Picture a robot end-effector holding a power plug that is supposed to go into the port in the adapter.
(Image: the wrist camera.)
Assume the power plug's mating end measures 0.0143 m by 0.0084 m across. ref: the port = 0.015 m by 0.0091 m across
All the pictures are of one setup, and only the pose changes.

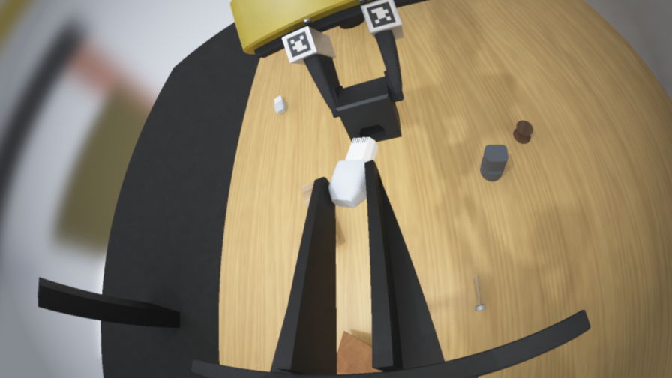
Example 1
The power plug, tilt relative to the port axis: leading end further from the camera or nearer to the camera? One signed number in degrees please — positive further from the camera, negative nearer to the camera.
-14

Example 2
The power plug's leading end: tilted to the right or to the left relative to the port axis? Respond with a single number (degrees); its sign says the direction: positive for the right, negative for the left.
12

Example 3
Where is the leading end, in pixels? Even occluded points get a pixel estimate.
(364, 142)

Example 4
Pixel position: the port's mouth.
(372, 133)

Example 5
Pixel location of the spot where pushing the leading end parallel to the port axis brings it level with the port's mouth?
(364, 136)

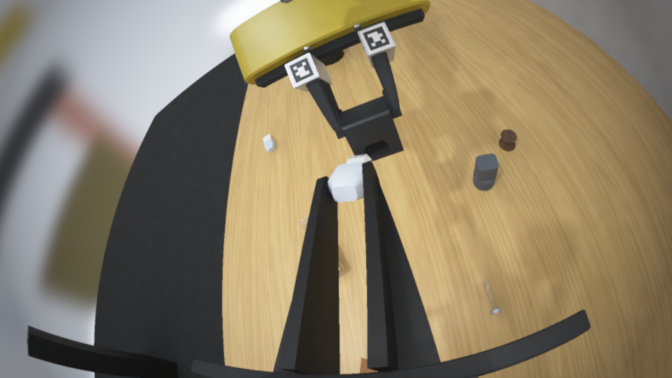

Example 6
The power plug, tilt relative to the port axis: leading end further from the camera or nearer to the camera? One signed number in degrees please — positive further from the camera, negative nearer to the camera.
13

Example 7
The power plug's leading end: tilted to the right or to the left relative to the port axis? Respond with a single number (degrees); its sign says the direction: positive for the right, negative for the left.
12

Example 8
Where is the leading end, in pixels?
(359, 161)

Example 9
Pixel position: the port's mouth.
(376, 149)

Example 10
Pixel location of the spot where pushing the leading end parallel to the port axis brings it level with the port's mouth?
(359, 156)

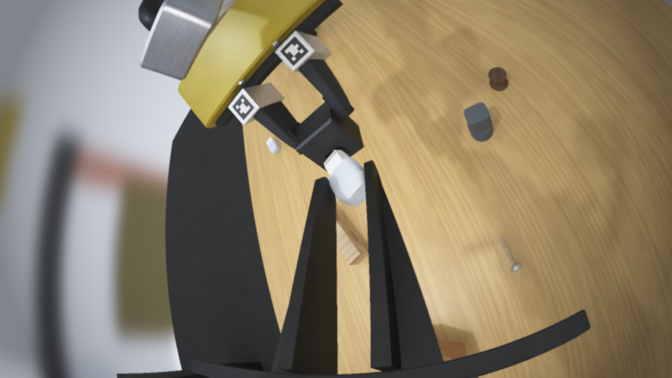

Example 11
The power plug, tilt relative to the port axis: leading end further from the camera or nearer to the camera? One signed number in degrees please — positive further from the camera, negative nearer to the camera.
13

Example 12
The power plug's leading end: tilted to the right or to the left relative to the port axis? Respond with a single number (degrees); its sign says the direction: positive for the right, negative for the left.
-16

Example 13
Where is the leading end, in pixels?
(334, 159)

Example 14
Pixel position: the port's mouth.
(336, 155)

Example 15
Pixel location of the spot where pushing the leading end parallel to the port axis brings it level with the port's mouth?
(333, 154)

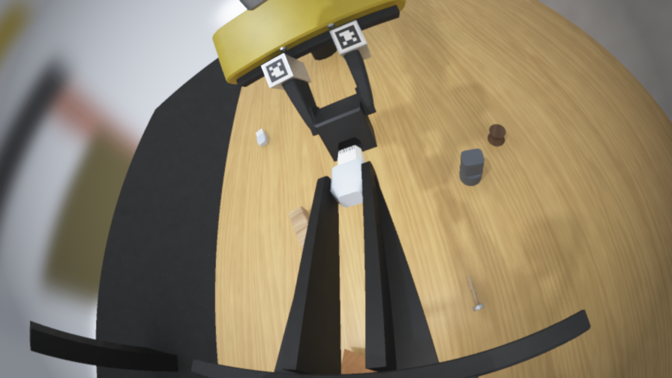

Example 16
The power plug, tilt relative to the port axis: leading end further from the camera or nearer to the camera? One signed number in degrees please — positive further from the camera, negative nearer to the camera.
0

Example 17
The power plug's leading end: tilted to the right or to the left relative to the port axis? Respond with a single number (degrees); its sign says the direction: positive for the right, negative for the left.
0

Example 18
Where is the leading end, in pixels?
(349, 153)

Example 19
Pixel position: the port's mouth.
(349, 145)

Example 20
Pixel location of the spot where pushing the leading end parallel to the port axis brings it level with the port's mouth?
(349, 145)

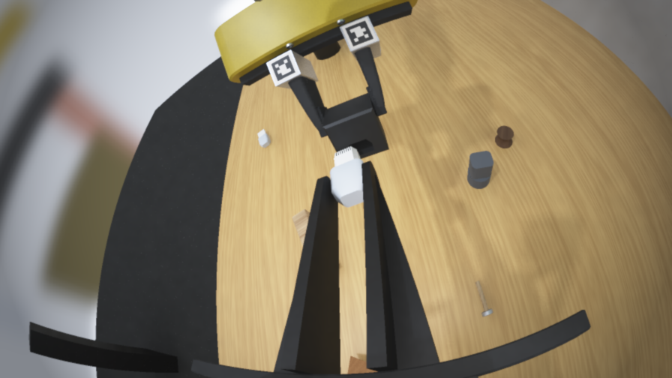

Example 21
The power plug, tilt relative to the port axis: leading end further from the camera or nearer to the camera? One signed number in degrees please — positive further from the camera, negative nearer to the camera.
2

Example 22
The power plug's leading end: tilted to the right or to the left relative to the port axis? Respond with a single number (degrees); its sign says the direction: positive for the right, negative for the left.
-5

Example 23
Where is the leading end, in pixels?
(345, 155)

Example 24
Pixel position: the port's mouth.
(360, 148)

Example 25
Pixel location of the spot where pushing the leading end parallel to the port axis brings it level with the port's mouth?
(345, 154)

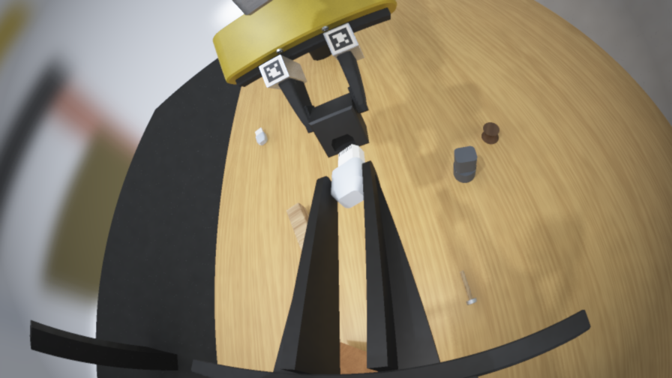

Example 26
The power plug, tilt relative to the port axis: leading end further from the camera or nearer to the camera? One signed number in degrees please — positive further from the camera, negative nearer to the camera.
0

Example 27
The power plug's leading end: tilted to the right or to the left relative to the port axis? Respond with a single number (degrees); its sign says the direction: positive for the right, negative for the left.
0

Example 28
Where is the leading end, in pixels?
(349, 153)

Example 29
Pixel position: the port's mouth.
(342, 142)

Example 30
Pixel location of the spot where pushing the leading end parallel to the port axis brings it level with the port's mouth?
(349, 139)

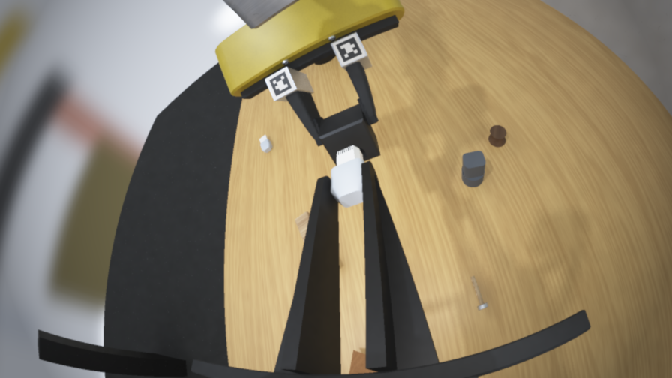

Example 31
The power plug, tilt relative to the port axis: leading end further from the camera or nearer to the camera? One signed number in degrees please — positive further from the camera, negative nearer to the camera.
0

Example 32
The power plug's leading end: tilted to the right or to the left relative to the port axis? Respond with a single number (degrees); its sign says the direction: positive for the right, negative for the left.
-1

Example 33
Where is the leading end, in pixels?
(348, 153)

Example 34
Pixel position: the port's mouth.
(353, 155)

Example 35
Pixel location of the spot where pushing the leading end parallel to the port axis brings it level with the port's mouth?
(348, 145)

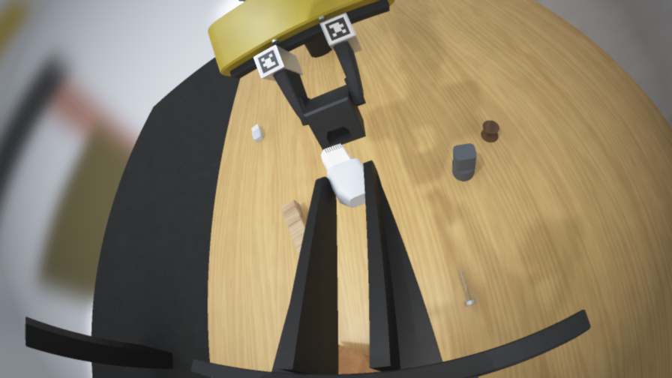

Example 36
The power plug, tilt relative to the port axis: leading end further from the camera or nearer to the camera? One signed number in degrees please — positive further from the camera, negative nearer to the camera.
-5

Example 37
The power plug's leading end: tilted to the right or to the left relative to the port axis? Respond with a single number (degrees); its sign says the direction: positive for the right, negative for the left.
-22

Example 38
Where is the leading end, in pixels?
(332, 151)

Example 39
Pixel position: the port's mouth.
(338, 135)

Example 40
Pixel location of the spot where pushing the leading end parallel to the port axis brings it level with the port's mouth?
(333, 138)
